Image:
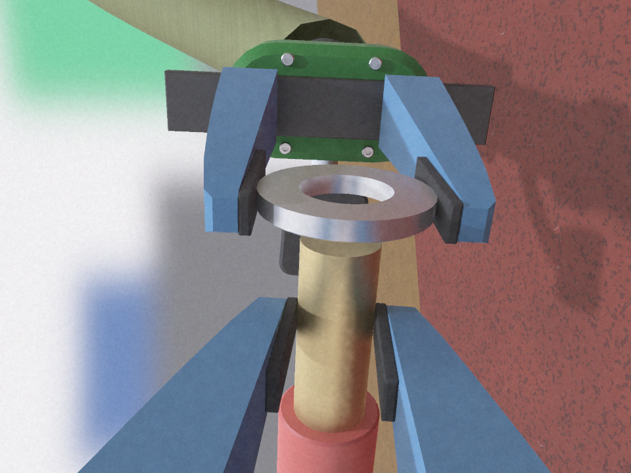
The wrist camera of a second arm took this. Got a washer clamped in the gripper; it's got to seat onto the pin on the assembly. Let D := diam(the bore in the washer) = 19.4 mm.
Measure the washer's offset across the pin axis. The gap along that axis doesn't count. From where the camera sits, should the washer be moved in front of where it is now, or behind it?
behind
